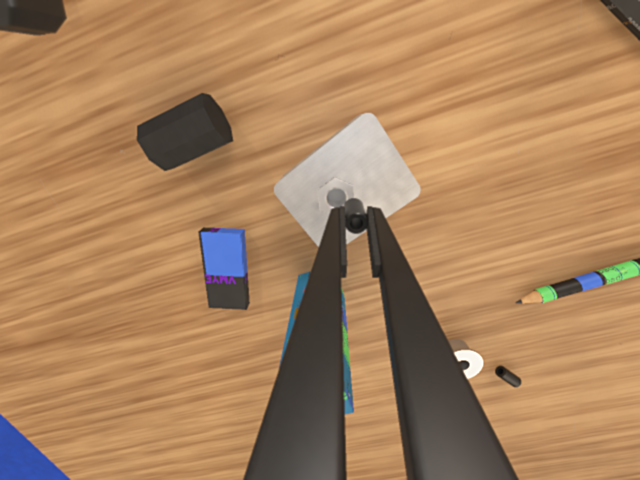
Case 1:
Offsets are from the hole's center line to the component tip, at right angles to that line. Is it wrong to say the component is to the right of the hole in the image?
No
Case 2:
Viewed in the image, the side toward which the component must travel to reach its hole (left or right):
Left
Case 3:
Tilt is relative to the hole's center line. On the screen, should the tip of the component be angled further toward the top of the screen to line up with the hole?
No
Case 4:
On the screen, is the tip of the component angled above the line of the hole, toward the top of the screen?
Yes
